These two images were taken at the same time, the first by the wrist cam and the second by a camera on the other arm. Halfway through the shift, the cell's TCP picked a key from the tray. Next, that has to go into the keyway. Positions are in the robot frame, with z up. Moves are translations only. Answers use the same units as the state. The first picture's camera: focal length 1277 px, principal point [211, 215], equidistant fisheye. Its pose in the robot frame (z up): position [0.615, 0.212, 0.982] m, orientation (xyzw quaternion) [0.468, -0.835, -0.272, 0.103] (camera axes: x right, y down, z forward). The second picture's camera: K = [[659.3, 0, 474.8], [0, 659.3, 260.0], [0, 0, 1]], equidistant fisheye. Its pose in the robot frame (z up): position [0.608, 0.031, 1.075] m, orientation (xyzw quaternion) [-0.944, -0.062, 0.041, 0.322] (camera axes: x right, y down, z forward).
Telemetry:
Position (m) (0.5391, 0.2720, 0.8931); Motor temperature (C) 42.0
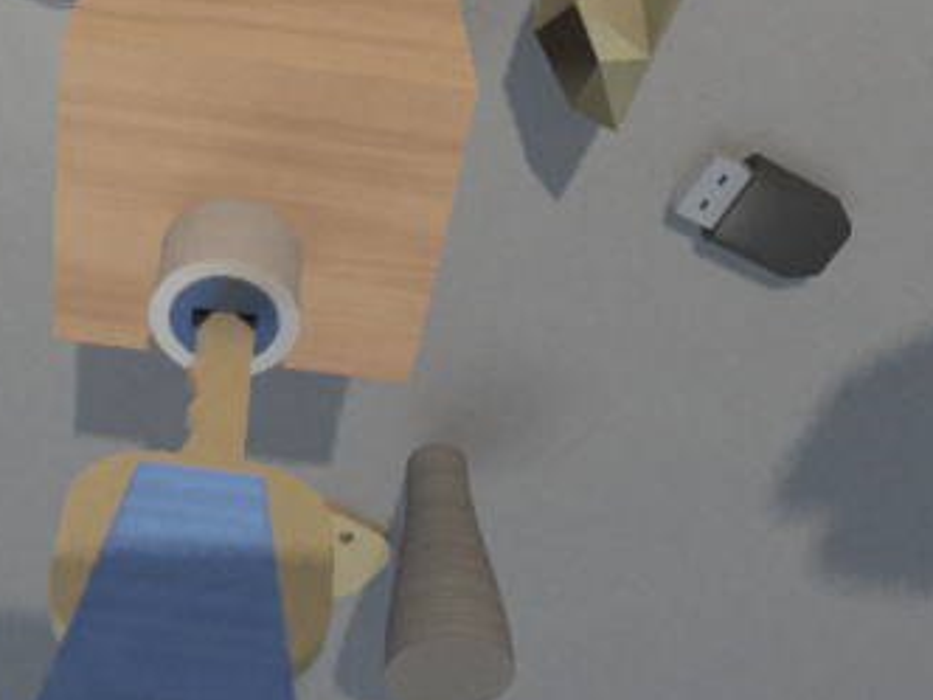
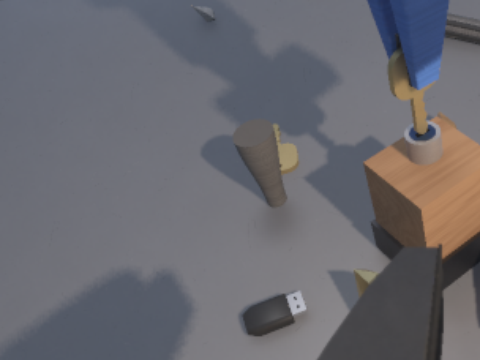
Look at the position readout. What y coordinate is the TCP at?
0.2720

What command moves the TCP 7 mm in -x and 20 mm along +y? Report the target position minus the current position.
(-0.0070, 0.0200, 0.0000)
